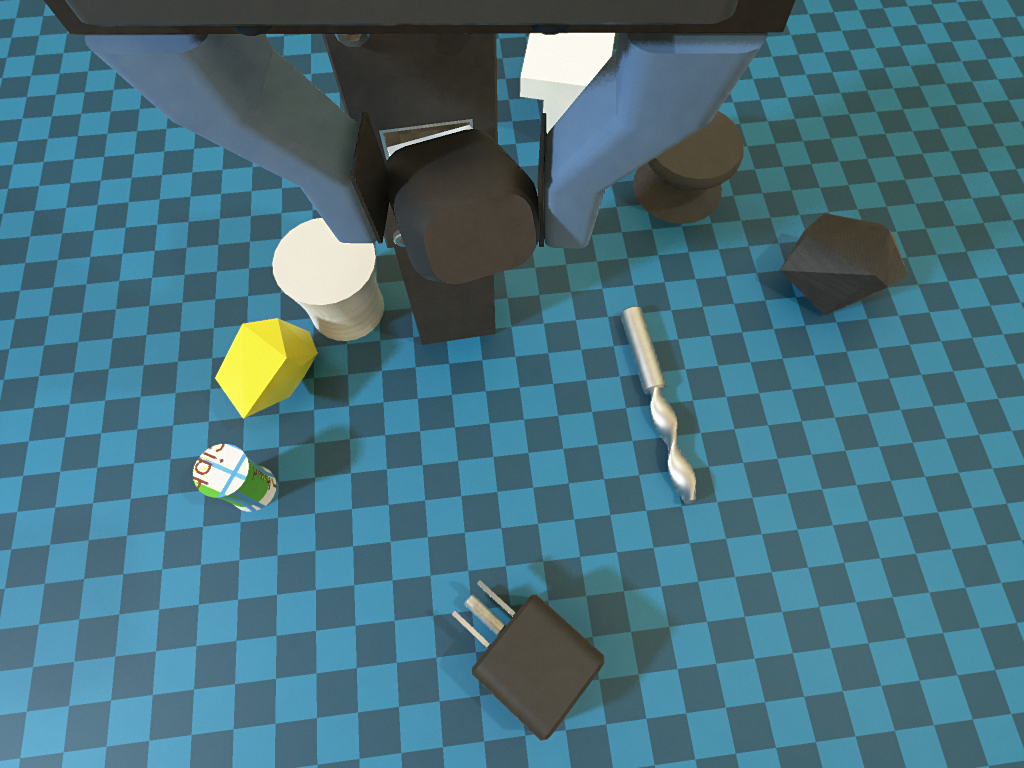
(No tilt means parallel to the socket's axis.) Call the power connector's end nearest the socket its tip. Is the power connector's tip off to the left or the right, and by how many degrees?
The left, 7.3°
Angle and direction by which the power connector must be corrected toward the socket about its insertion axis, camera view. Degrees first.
3.8° clockwise
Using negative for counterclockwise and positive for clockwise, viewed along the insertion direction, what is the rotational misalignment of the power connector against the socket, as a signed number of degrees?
-3.8°
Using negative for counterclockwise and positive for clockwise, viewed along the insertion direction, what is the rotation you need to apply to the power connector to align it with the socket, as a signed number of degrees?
+3.8°
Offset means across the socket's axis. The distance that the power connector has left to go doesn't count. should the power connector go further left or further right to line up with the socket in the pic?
further left
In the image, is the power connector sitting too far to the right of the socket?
Yes
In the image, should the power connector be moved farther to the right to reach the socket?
No
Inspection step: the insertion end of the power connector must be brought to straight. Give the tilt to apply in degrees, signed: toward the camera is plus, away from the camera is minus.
31.8°
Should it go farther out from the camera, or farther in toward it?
Farther out from the camera, 1.5 mm.
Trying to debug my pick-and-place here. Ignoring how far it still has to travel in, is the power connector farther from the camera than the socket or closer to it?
Closer
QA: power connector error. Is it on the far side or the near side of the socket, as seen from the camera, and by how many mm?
Near side, 1.5 mm
